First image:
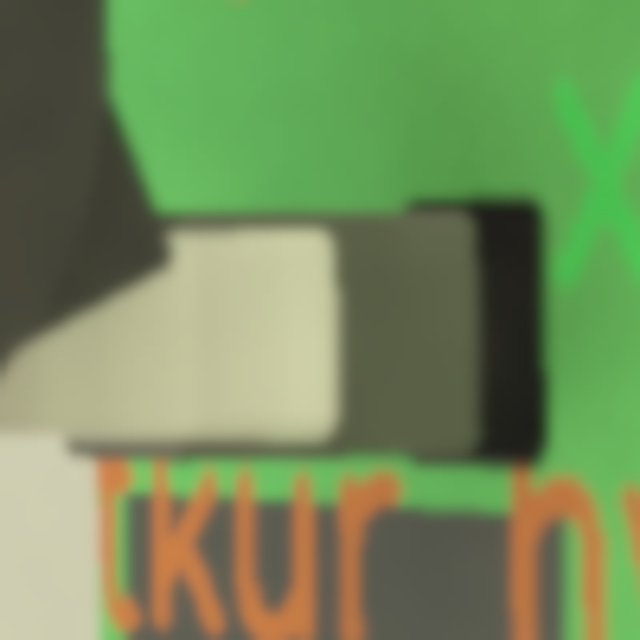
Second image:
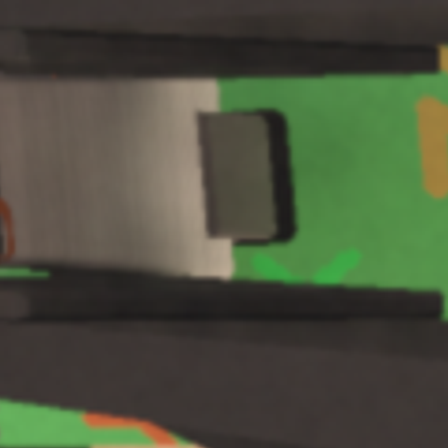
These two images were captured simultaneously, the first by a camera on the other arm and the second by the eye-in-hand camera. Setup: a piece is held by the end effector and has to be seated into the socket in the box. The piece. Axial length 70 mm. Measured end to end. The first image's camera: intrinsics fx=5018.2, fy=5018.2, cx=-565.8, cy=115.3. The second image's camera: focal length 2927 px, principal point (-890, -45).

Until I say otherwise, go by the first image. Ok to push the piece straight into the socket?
Yes. It's lined up and straight, so slide it straight in.
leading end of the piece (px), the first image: (413, 333)
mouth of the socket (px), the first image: (471, 332)
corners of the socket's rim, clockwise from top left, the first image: (400, 206), (542, 199), (546, 464), (403, 459)
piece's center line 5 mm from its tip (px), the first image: (241, 335)
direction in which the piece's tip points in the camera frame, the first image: [0.94, 0.01, 0.35]
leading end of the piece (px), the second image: (211, 180)
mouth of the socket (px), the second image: (223, 179)
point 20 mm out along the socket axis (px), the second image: (74, 176)
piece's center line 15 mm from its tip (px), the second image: (98, 175)
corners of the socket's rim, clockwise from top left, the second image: (154, 120), (283, 110), (295, 240), (165, 247)
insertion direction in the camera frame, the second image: [0.64, 0.07, 0.77]
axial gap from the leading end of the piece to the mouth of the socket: 1.7 mm
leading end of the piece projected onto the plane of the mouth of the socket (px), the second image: (223, 180)
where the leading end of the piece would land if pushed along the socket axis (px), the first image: (472, 333)

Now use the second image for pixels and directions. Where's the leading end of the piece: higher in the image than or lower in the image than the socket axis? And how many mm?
0.1 mm lower
